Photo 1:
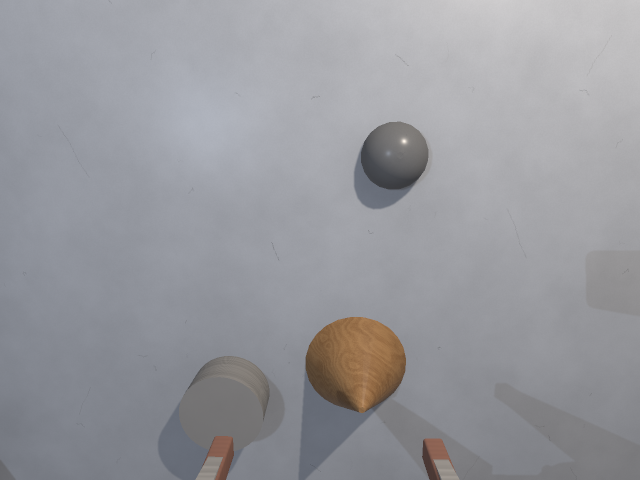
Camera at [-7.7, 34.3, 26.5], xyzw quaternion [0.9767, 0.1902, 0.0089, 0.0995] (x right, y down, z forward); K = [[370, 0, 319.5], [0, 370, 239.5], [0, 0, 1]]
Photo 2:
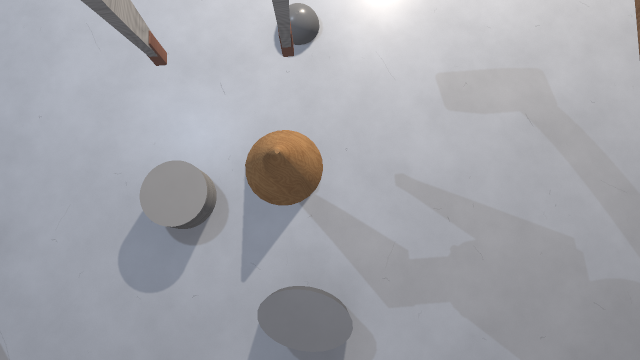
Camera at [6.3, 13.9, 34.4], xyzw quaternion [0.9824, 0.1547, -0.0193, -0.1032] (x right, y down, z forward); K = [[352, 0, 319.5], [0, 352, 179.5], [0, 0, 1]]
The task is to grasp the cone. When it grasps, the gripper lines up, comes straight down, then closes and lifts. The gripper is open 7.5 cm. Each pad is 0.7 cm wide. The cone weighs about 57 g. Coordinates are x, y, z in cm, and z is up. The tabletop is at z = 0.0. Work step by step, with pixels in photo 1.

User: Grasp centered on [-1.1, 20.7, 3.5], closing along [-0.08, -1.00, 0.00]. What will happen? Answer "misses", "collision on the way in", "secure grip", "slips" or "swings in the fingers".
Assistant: Open fingertips: [318, 431] and [368, 343]
Their height above the table: 3.5 cm
Way in: clear.
The fingers overlap it by 1.2 cm from their tips.
They meet a corner or a slope.
That's too steep for friction to hold.
Answer: slips
